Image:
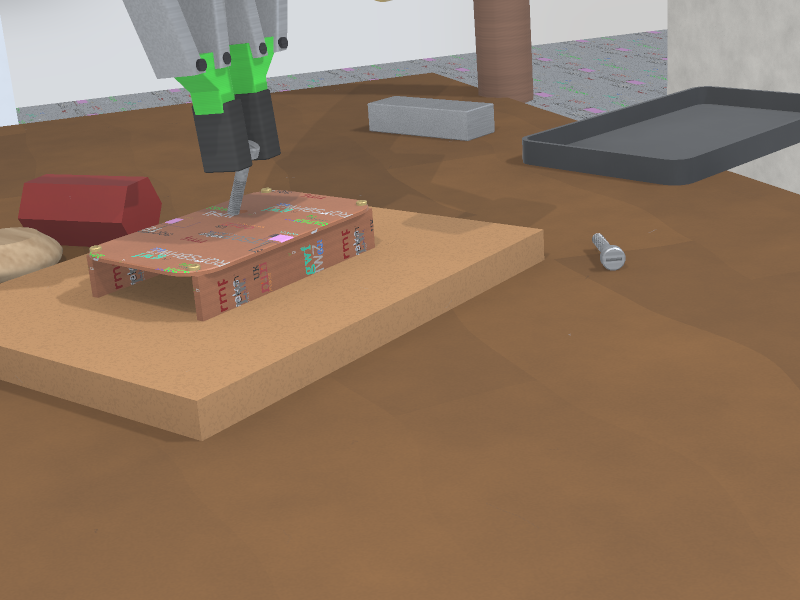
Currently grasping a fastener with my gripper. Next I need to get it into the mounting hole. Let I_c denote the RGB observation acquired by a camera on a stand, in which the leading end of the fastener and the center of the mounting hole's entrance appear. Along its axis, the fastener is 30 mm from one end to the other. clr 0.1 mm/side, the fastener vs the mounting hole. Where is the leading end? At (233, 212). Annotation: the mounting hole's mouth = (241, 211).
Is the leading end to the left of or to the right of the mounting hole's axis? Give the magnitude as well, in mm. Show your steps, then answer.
Leading end at (233, 212), mounting hole at (241, 211)
Gap along the axis ≈ 1.0 mm
Pushed straight in, it lands at (233, 214)
Its miss has a component of 8.4 px to the left
Scale that way ≈ 2.53 px/mm
Offset = 8.4 / 2.53 = 3.3 mm
=> Left, 3.3 mm
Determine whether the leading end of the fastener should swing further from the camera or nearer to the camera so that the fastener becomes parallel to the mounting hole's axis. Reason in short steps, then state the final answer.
If it were straight, the fastener would be seen about 76° from end-on
It's seen about 64° from end-on
Its top leans 76 - 64 = 12° nearer to the camera, so its leading end points further from the camera
=> Nearer
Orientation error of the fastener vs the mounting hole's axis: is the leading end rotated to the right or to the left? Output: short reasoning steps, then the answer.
Leading end at (233, 212)
10 mm back along its center line: (238, 190)
If it were straight, that would be at (230, 188)
The difference has a component of 7.5 px to the right
At about 2.57 px/mm, that's 7.5 / 2.57 = 2.9 mm
Its top leans asin(2.9 / 10) = 17° that way, so its leading end points to the left
=> Left
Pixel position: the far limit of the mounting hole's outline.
(241, 210)
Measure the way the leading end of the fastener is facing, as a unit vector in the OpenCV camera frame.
[-0.26, 0.85, 0.47]
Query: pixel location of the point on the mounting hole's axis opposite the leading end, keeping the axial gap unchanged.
(241, 209)
